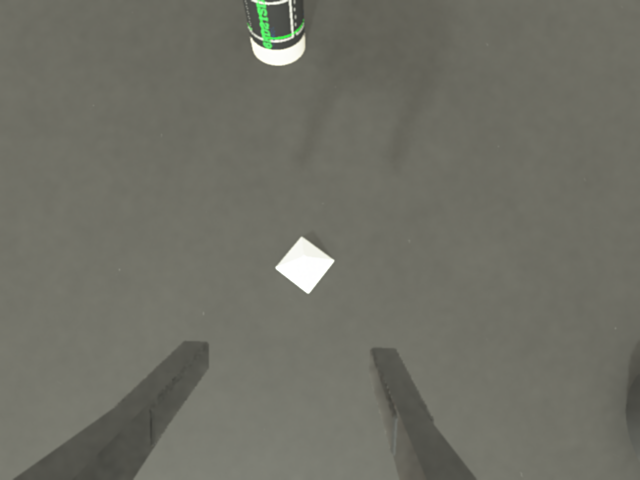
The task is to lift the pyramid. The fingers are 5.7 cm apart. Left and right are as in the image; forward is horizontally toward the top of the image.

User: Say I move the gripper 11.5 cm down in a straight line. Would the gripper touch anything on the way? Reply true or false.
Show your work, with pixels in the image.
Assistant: Path of the gripper's tip: [289, 358] to [303, 355]
Height above the table: 10.4 cm to -1.2 cm
After 10.2 cm, a finger hits the table at [256, 361].
Answer: true
